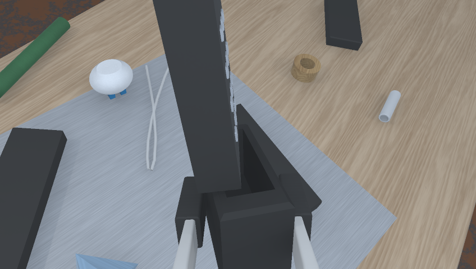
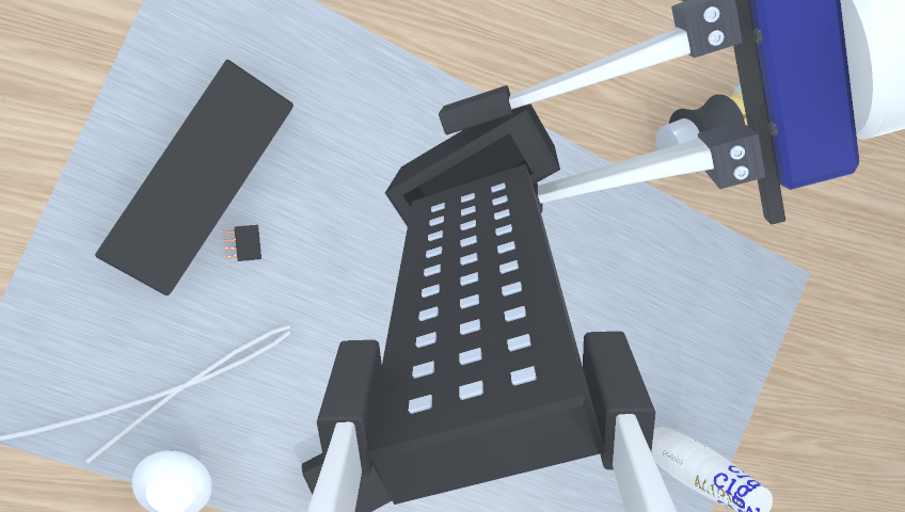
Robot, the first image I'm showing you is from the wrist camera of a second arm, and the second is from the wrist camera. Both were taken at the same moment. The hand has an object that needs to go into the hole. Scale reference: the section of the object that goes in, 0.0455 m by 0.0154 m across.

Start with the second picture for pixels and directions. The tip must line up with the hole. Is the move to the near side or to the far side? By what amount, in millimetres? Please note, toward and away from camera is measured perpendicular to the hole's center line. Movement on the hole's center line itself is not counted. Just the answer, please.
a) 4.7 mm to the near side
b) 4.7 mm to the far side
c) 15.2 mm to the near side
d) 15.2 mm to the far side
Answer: a
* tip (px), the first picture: x=221, y=156
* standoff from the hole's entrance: 1.7 mm
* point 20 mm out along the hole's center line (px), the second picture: x=462, y=200
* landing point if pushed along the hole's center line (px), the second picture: x=474, y=198
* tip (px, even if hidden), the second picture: x=474, y=199
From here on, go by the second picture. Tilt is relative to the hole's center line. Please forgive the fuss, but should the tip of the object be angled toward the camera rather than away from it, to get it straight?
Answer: No
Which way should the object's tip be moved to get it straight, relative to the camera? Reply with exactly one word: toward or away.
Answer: away
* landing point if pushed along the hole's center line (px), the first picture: x=221, y=159
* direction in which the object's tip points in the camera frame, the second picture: [0.03, -0.45, 0.89]
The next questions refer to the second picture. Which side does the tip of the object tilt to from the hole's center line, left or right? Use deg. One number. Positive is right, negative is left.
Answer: -5
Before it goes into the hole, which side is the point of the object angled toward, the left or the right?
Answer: It's angled toward the left.
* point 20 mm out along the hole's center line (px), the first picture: x=234, y=114
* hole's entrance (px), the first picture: x=235, y=157
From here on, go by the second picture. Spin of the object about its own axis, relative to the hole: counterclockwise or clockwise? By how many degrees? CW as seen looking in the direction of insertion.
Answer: 12° clockwise
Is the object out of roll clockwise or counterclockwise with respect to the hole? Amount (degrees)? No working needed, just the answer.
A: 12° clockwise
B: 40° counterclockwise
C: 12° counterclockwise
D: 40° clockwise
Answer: A
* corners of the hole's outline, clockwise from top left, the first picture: x=205, y=133, x=242, y=128, x=275, y=189, x=226, y=197
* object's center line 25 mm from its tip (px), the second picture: x=475, y=226
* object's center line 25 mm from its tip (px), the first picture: x=211, y=102
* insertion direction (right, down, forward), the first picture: [0.03, 0.87, 0.48]
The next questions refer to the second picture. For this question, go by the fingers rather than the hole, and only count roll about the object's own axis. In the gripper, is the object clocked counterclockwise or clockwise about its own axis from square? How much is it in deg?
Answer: 17° counterclockwise
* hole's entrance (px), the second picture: x=466, y=184
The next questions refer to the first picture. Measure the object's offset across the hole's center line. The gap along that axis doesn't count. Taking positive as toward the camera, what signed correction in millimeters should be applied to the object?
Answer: -1.0 mm
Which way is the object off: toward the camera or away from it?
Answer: Toward the camera, 1.0 mm.
